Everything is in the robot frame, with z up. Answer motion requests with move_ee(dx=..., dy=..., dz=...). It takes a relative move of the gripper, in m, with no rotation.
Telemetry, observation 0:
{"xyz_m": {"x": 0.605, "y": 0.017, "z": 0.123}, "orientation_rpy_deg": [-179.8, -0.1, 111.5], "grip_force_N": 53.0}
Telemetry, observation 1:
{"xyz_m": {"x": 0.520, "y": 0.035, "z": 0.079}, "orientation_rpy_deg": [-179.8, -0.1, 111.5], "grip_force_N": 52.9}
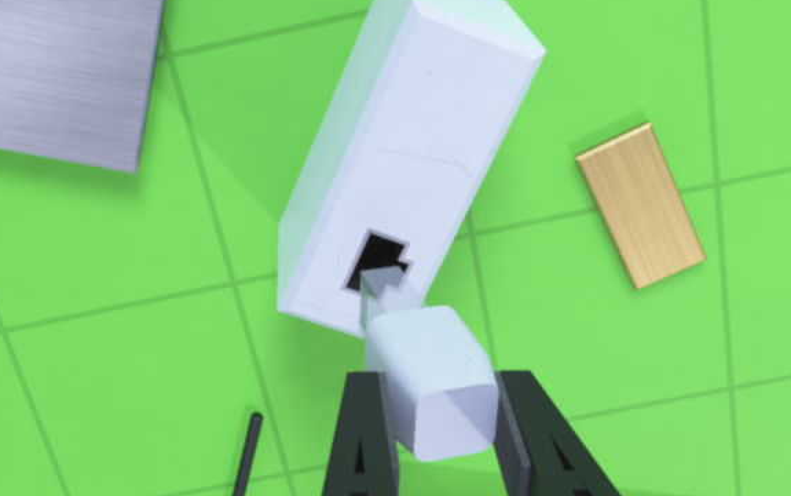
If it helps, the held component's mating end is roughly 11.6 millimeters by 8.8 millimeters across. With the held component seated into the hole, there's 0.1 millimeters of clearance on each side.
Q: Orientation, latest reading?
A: [-179.8, -0.1, 111.5]
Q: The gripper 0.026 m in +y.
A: move_ee(dx=0.000, dy=0.026, dz=0.000)
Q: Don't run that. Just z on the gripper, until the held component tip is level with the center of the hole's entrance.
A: move_ee(dx=0.000, dy=0.000, dz=-0.015)
